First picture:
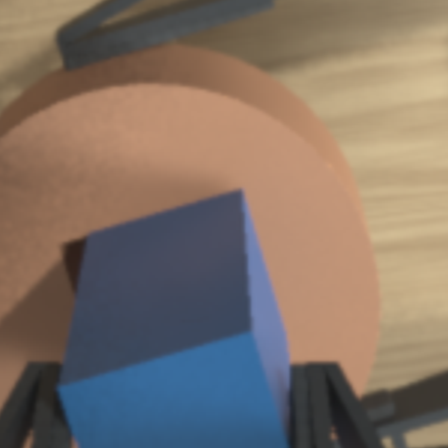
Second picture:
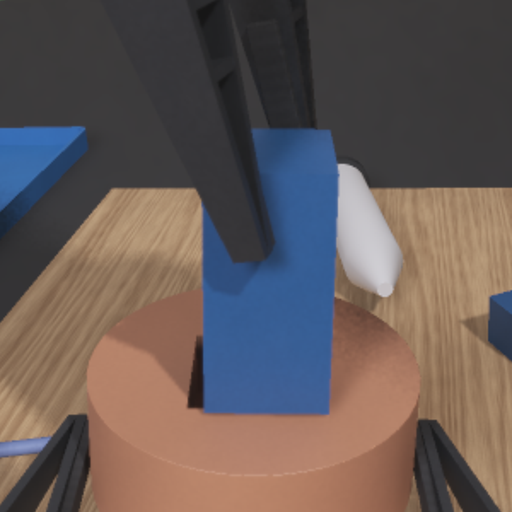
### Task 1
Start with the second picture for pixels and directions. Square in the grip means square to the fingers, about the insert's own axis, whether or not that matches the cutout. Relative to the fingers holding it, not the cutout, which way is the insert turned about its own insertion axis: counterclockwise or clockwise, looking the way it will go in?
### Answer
Counterclockwise
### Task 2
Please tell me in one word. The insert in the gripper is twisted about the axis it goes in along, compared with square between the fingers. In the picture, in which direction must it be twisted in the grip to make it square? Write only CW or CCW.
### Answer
CW
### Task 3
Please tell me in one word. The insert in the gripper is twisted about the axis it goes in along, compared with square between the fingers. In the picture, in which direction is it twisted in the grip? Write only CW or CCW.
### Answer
CCW
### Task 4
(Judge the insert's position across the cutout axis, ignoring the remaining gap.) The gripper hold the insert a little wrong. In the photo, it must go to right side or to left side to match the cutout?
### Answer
Left side
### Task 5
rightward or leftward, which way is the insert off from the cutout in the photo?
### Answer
rightward
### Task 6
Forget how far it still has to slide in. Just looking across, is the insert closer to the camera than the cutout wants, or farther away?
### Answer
closer
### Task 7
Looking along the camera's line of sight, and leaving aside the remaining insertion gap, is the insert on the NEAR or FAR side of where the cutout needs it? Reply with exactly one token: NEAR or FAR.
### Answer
NEAR
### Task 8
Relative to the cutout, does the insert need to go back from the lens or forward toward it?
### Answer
Back from the lens, 3.0 mm.
